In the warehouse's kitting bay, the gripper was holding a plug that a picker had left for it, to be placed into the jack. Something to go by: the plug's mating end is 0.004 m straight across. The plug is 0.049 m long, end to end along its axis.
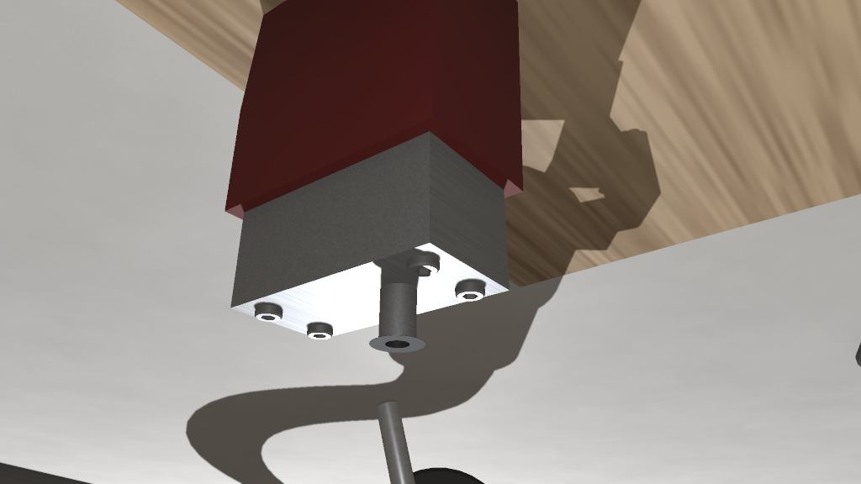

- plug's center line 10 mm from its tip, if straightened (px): [384, 461]
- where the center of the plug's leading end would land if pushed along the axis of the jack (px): [388, 341]
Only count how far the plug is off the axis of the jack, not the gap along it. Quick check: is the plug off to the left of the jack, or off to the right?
It's off to the left.
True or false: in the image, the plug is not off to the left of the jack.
False
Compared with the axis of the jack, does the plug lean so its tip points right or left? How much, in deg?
13 degrees left
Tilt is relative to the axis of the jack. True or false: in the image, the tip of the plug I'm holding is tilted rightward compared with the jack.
False
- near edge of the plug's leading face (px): [386, 399]
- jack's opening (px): [397, 344]
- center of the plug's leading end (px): [386, 401]
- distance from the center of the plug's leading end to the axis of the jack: 2.1 mm
